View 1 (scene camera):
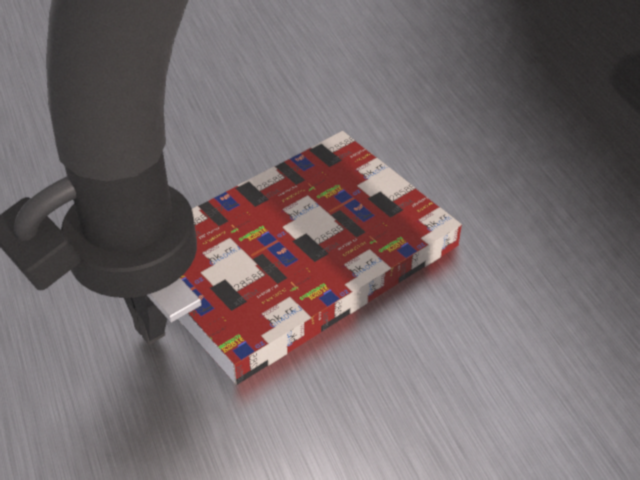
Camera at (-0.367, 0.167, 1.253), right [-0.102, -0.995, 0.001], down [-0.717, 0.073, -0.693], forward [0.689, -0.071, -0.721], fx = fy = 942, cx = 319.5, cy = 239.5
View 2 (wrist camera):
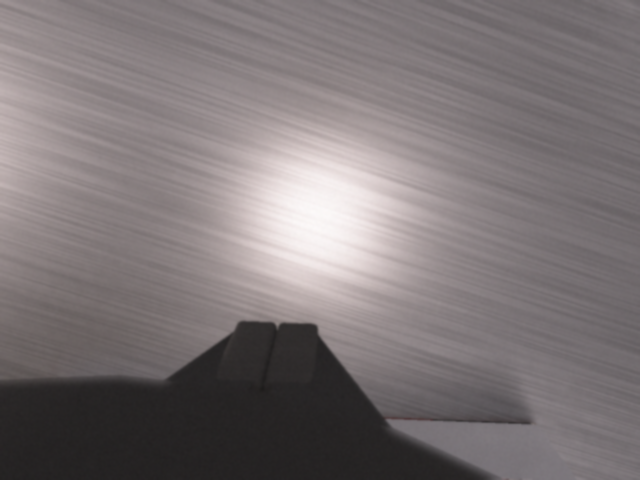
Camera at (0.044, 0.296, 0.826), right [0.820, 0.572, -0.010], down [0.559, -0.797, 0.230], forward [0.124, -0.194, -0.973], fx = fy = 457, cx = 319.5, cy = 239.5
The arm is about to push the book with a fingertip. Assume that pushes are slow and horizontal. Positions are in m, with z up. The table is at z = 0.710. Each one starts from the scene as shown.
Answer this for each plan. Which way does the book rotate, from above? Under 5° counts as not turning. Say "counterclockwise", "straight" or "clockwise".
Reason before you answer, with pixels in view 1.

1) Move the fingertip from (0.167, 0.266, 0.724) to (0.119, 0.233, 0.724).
Center of mass: (295, 244)
Path: (125, 228) to (167, 270)
Looking along the push, its line passes 0.091 m right of the center of mass.
Pushing on the right turns it counterclockwise.
Answer: counterclockwise

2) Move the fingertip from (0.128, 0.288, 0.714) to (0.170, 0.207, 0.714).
Center of mass: (295, 244)
Path: (96, 275) to (202, 229)
Looking along the push, its line passes 0.062 m left of the center of mass.
Pushing on the left turns it clockwise.
Answer: clockwise

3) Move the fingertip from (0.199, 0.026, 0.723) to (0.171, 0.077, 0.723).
Center of mass: (295, 244)
Path: (419, 181) to (363, 208)
Looking along the push, its line passes 0.001 m right of the center of mass.
That leaves almost no lever to turn it.
Answer: straight

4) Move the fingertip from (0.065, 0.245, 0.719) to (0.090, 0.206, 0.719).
Center of mass: (295, 244)
Path: (150, 331) to (204, 300)
Looking along the push, its line passes 0.001 m right of the center of mass.
That leaves almost no lever to turn it.
Answer: straight

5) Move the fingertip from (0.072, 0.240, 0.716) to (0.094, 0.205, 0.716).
Center of mass: (295, 244)
Path: (159, 326) to (205, 299)
Looking along the push, its line passes 0.001 m left of the center of mass.
That leaves almost no lever to turn it.
Answer: straight
